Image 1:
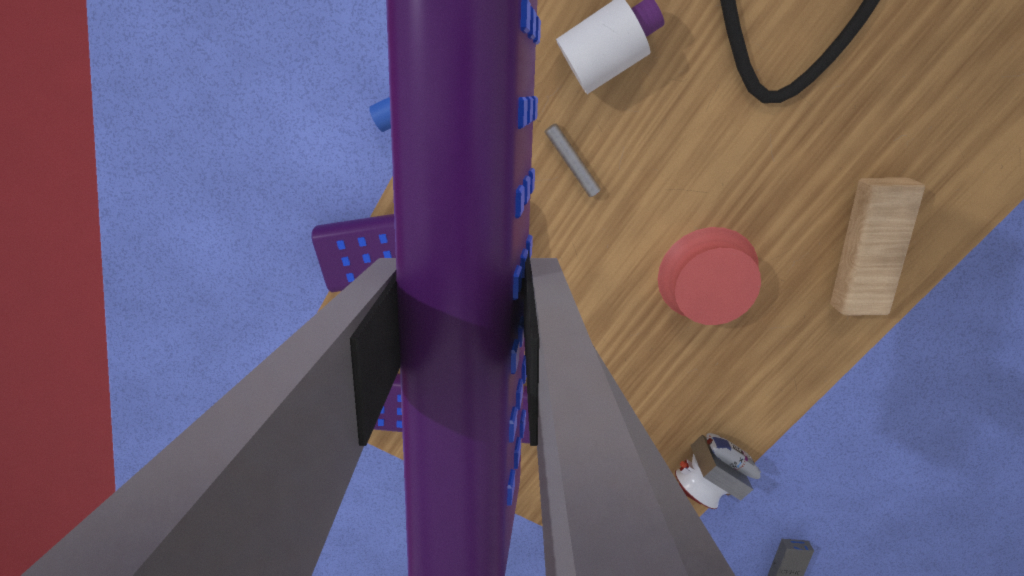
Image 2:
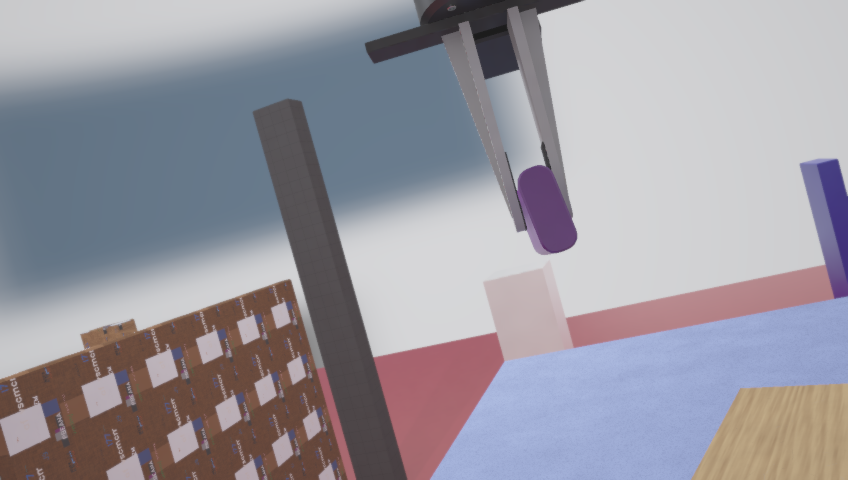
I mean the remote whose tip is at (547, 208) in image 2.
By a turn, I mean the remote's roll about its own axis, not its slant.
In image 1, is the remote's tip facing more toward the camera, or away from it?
Away
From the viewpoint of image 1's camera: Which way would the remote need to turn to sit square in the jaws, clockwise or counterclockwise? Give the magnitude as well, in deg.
Counterclockwise, 6°
